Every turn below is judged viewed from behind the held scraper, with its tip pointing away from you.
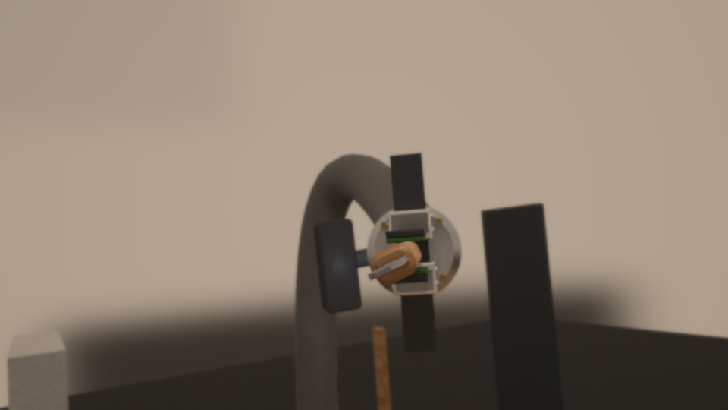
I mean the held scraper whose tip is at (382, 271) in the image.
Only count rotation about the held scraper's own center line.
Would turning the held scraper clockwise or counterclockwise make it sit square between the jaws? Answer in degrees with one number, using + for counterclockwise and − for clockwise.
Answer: +21.9
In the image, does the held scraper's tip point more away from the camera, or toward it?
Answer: Toward
